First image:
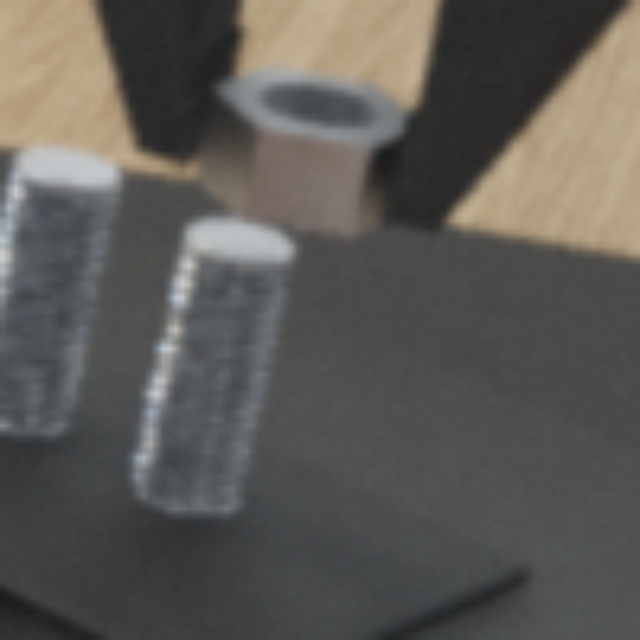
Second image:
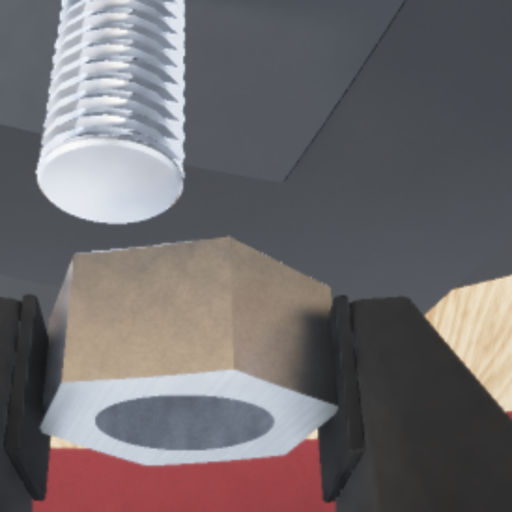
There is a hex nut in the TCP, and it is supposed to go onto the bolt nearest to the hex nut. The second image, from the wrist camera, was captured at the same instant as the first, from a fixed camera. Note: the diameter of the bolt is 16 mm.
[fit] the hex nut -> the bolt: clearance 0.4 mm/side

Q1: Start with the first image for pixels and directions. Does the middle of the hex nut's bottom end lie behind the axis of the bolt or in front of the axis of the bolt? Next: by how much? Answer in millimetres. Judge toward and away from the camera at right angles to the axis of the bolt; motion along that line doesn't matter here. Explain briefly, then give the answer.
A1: The first image: leading end at [298, 196], bolt at [241, 240]
The second image: leading end at [185, 304], bolt at [109, 186]
Let g be the gap along the axis, d the offset away from the first image's camera, and s the offset to the right in the first image
s ≈ 6.4 mm
In the first image it looks 7.4 mm out along the axis: 0.94 g + 0.35 d = 7.4
In the second image it looks 11.9 mm out along the axis: 0.82 g - 0.54 d - 0.19 s = 11.9
Solving: g = 10.8 mm, d = -7.9 mm
Answer: In front, 7.9 mm
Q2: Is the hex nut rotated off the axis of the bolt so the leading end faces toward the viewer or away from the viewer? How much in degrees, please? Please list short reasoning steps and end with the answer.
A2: If it were straight, the hex nut would be seen about 70° from end-on
It's seen about 70° from end-on
Its tail end leans 70 - 70 = 0°
Answer: 0 degrees
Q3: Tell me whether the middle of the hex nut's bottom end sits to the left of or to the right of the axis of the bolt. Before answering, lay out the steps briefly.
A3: Leading end at [298, 196], bolt at [241, 240]
Gap along the axis ≈ 10.9 mm
Pushed straight on, it lands at [282, 268]
Its miss has a component of 46.2 px to the right
Scale that way ≈ 7.21 px/mm
Offset = 46.2 / 7.21 = 6.4 mm
Answer: Right
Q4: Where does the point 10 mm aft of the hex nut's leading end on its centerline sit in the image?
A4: [313, 129]
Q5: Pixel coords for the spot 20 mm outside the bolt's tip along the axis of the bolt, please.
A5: [270, 108]
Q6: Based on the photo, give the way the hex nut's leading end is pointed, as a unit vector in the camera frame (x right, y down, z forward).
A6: [-0.09, 0.88, 0.47]
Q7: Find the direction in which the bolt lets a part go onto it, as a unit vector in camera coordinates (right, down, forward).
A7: [-0.10, 0.88, 0.47]
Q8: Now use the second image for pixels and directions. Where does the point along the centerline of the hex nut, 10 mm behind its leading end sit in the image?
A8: [184, 391]
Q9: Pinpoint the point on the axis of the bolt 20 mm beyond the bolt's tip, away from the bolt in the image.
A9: [97, 357]
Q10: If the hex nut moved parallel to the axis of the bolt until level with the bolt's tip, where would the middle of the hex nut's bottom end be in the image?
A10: [185, 218]
